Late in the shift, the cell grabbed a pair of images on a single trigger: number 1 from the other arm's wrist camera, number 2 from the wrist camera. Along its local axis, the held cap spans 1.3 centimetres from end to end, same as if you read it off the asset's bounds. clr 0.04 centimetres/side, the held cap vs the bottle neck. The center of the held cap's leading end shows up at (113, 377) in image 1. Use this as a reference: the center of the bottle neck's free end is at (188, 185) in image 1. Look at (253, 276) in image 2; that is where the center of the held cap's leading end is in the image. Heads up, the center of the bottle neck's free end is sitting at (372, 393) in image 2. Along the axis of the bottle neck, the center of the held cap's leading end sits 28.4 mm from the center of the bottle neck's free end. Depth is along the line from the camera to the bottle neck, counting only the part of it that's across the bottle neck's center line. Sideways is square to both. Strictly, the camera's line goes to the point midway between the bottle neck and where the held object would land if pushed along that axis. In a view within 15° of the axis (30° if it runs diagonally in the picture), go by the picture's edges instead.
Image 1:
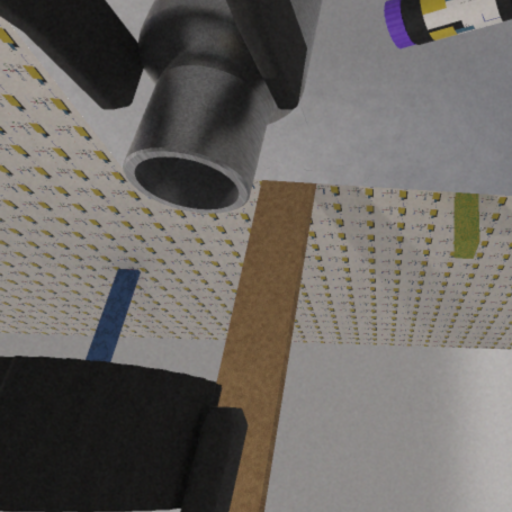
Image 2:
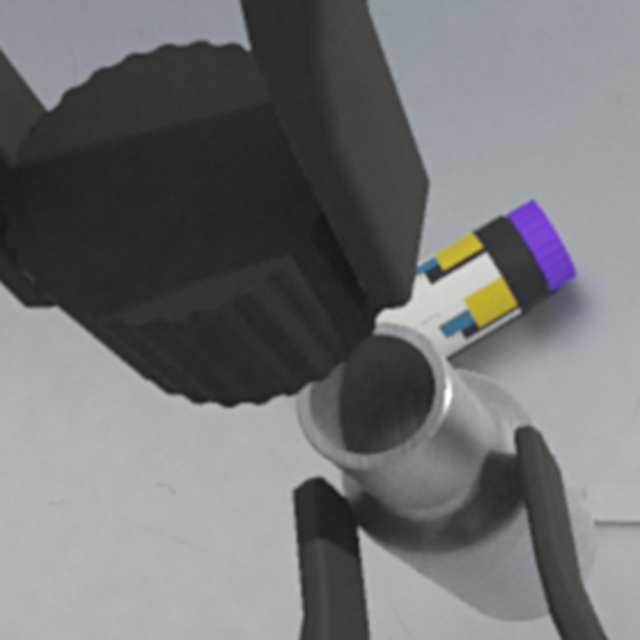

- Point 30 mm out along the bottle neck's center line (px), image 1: (121, 393)
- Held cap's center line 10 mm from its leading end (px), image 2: (192, 201)
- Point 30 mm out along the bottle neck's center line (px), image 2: (234, 251)
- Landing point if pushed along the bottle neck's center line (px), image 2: (379, 404)
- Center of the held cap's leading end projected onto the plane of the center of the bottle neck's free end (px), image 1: (179, 179)
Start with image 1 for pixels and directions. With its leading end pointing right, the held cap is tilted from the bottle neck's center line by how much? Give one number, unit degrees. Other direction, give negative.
0
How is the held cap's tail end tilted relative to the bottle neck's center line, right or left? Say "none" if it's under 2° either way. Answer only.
none
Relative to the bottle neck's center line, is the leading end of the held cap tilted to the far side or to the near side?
Near side
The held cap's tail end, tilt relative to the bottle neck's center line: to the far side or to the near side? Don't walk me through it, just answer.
Far side
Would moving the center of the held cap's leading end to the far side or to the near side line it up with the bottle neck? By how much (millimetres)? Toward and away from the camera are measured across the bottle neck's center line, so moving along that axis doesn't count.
Far side, 1 mm
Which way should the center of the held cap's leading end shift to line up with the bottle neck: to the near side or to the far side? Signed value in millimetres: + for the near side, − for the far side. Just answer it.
-1
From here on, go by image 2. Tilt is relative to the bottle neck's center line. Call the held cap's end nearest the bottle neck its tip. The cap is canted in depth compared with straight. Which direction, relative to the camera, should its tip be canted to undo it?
Away from the camera
